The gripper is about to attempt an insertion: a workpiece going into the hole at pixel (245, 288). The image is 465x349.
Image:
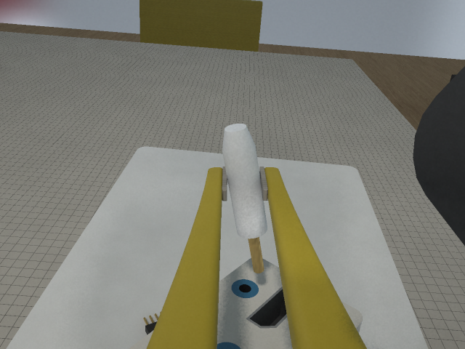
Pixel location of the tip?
(259,271)
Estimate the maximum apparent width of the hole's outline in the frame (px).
12 px
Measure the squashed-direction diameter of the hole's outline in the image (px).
8 px
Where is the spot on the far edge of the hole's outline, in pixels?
(245,284)
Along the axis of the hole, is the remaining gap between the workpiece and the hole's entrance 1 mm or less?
no
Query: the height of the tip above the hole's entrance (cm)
1.2 cm
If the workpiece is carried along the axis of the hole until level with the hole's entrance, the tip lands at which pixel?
(255,296)
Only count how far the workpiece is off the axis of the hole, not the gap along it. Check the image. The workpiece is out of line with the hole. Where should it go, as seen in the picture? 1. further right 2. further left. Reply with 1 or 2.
2
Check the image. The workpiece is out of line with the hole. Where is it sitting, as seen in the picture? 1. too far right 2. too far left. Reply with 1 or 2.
1
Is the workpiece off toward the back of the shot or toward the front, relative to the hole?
Toward the front
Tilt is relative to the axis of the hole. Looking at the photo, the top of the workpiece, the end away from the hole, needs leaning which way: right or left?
right
